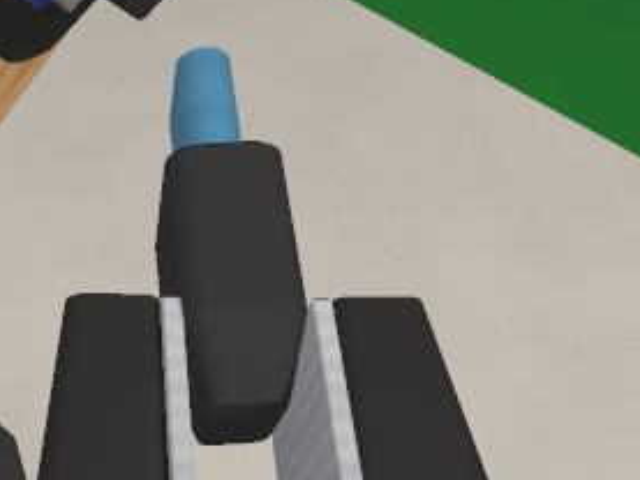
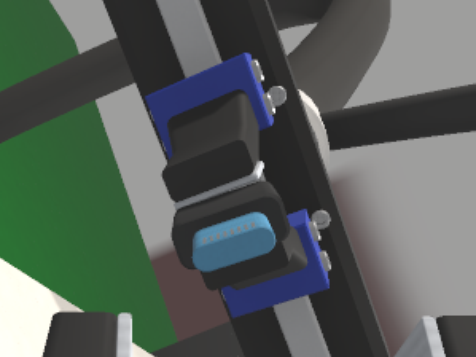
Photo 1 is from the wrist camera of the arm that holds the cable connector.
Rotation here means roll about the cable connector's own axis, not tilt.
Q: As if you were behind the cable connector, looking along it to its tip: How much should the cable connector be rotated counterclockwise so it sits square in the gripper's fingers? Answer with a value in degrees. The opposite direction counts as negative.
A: -3
